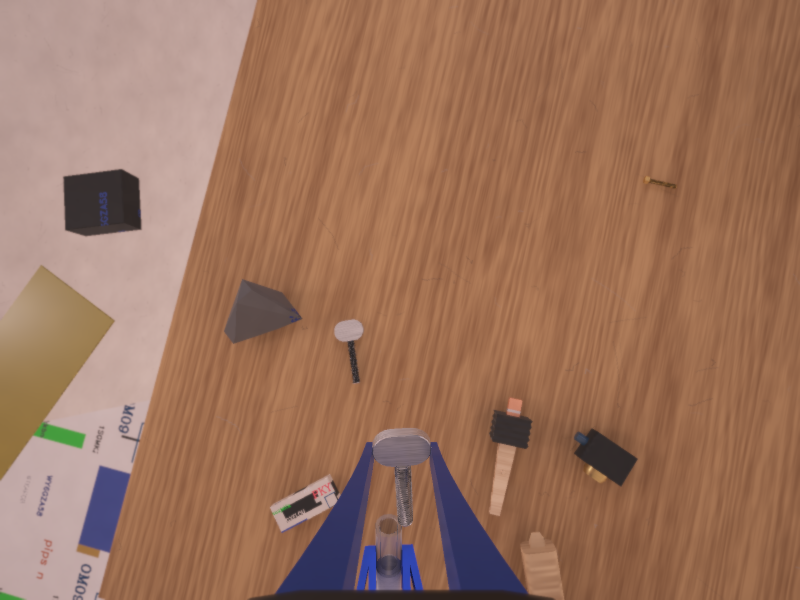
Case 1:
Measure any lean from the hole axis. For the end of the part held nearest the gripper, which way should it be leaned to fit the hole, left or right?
right

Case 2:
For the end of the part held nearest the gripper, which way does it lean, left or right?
left

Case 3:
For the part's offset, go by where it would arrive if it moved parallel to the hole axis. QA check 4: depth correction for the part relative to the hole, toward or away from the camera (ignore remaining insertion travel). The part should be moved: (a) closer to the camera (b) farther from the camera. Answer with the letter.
a

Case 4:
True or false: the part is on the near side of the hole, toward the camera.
False

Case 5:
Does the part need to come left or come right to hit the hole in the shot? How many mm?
Left, 6.2 mm

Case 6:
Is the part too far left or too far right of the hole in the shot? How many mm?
Right, 6.2 mm
